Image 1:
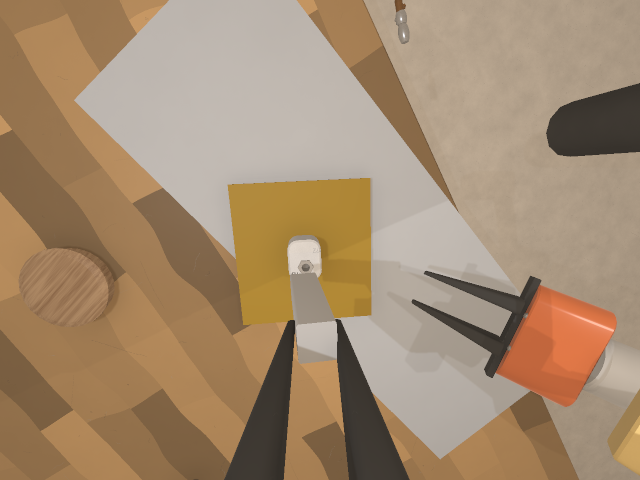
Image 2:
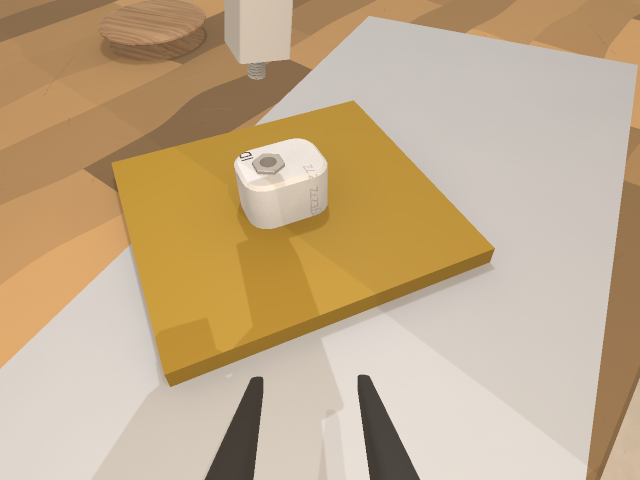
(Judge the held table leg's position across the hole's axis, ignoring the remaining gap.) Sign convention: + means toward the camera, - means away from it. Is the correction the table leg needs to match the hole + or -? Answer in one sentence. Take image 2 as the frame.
The correction is +.
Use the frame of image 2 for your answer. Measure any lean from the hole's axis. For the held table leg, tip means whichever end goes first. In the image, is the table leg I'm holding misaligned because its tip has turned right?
No
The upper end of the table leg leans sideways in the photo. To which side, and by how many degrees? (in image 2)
Right, 8°
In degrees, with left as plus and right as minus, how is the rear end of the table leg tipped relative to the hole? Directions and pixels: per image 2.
-8°
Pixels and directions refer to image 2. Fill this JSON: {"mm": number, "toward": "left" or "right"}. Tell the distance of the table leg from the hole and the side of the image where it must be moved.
{"mm": 1, "toward": "right"}
